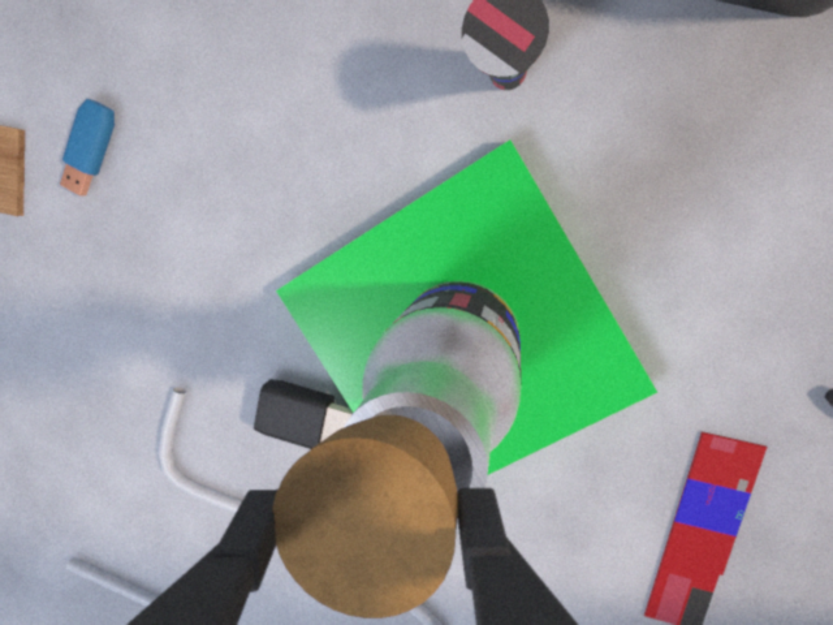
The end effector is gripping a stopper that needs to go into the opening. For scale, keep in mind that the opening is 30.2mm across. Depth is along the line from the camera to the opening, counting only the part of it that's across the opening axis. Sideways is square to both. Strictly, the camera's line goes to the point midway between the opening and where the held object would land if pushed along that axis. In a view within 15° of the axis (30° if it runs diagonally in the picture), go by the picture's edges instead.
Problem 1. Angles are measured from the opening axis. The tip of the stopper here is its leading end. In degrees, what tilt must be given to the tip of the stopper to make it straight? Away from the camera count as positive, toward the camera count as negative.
-5°

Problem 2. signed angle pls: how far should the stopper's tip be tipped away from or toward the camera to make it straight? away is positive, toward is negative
-5°

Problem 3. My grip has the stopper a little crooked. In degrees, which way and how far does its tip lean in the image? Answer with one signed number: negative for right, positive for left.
-2°

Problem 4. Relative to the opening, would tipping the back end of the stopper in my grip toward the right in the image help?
Yes

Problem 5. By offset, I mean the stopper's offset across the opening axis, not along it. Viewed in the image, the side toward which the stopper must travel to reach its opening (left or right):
Right

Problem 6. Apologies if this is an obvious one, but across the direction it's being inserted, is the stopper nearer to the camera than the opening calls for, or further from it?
nearer

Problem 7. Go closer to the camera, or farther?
Farther.

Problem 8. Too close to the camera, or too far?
Too close.
